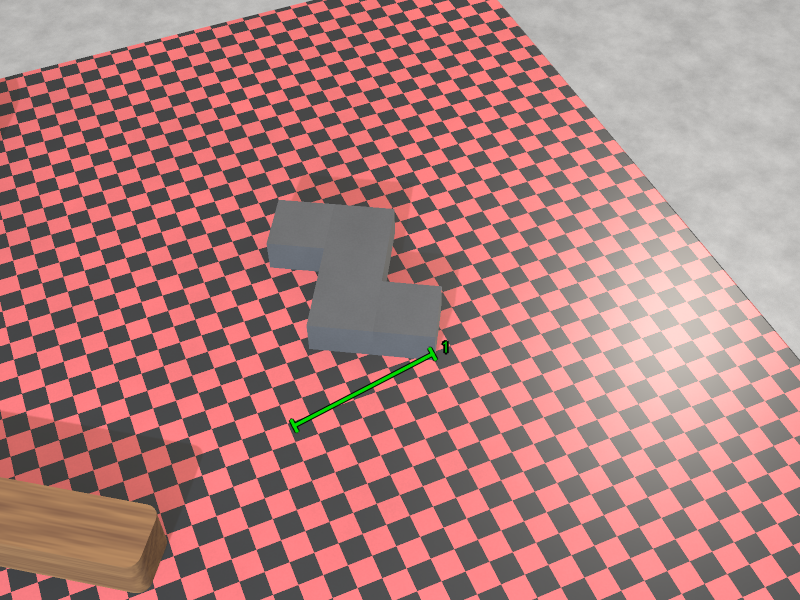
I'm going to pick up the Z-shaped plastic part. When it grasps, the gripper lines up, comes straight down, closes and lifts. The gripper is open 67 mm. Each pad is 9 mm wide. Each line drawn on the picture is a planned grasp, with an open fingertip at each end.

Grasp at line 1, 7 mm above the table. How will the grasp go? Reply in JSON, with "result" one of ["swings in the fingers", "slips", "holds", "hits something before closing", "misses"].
{"result": "hits something before closing"}

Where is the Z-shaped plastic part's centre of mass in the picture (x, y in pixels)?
(353, 276)
